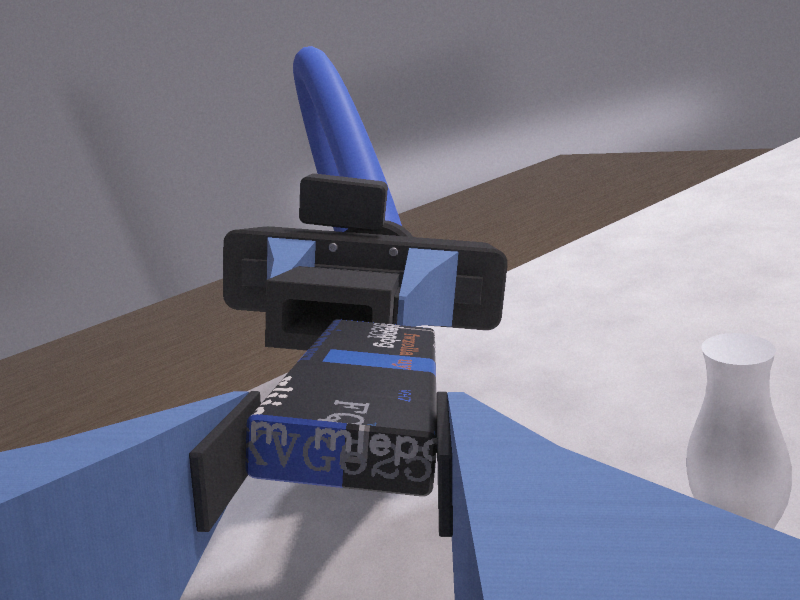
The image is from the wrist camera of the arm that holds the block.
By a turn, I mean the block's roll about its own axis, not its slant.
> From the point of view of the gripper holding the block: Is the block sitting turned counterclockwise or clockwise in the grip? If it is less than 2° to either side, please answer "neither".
Clockwise
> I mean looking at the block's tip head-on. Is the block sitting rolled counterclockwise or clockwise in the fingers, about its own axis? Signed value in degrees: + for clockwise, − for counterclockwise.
-6
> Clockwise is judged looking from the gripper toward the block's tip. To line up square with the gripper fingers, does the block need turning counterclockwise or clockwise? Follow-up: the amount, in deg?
Counterclockwise, 6°
